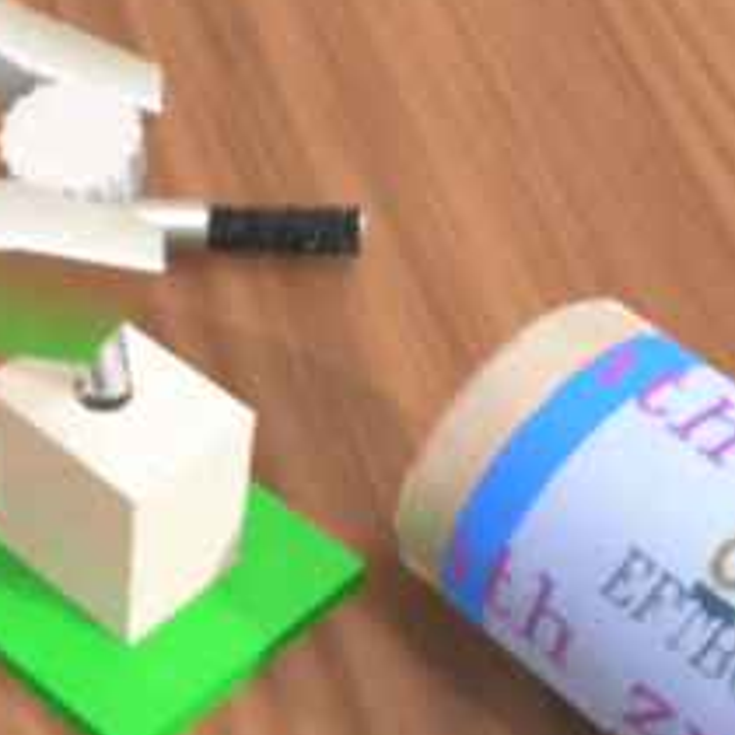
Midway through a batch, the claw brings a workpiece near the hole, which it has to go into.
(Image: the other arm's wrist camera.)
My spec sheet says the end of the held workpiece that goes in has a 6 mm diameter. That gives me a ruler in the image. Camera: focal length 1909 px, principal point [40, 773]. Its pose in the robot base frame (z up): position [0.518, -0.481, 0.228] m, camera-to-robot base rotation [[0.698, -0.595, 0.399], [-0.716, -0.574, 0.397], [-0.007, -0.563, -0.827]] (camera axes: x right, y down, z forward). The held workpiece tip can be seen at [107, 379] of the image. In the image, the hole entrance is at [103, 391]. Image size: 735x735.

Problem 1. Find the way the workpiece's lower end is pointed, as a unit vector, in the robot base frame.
[0.21, 0.05, -0.98]

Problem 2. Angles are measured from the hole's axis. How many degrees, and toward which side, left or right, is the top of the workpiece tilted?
6 degrees, left

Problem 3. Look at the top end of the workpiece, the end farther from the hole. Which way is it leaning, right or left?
Left

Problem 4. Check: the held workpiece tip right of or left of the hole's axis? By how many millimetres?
Right, 0.3 mm

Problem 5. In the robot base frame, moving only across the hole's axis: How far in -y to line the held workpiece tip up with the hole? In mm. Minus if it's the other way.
0.6

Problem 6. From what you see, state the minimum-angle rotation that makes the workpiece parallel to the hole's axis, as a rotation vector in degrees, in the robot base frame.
[-3, 12, 0]

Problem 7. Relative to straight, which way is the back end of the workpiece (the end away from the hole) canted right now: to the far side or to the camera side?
Camera side

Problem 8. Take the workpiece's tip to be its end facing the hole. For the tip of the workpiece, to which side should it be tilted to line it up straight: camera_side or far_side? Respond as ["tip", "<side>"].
["tip", "camera_side"]

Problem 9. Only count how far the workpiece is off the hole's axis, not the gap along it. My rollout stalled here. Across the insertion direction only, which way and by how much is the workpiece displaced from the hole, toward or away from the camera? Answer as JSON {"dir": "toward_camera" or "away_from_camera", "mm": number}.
{"dir": "away_from_camera", "mm": 1.3}

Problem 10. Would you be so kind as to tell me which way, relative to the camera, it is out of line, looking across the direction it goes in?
Away from the camera

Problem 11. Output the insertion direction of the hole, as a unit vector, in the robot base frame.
[0.00, 0.00, -1.00]

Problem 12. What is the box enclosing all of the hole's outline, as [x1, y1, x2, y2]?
[73, 370, 134, 413]

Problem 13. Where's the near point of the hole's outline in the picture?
[103, 413]

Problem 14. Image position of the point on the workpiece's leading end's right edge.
[131, 378]

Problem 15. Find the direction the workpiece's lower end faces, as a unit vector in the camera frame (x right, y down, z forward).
[0.12, 0.40, 0.91]

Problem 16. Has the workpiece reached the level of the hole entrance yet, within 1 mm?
Yes

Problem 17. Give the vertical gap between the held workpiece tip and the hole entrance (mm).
0.7 mm

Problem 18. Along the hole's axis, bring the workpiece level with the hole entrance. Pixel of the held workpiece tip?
[106, 383]

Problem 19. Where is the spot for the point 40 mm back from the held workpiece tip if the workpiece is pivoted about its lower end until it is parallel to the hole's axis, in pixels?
[115, 91]

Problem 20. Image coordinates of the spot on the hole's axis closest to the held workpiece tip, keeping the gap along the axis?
[104, 387]
